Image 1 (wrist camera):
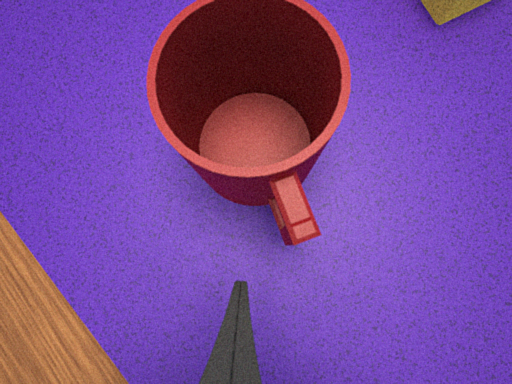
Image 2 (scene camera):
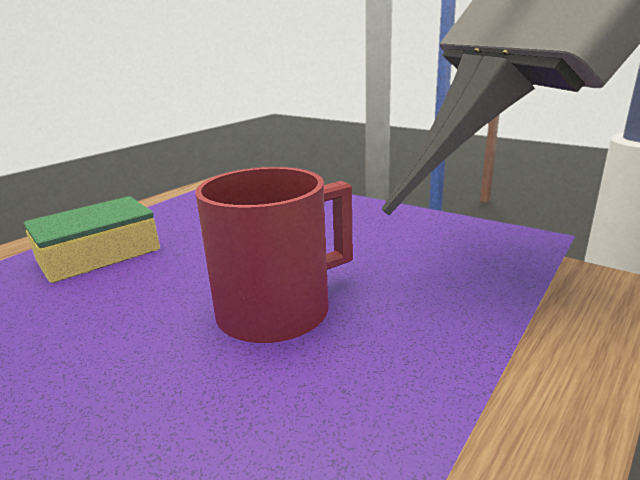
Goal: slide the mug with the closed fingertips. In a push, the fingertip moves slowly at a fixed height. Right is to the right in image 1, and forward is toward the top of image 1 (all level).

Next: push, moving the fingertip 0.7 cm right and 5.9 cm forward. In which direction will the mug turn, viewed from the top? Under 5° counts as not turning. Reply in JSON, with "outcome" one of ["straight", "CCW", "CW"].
{"outcome": "straight"}

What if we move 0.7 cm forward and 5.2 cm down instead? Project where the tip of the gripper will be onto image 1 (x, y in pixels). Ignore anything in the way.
(247, 262)

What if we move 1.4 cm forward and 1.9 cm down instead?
(244, 250)

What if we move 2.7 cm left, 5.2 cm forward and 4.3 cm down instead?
(201, 185)

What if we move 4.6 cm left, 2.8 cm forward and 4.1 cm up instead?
(93, 212)

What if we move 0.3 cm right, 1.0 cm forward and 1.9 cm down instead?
(249, 258)

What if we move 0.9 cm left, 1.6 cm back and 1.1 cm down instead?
(224, 317)

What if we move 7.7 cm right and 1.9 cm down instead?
(400, 280)

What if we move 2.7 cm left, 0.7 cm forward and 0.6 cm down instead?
(184, 267)
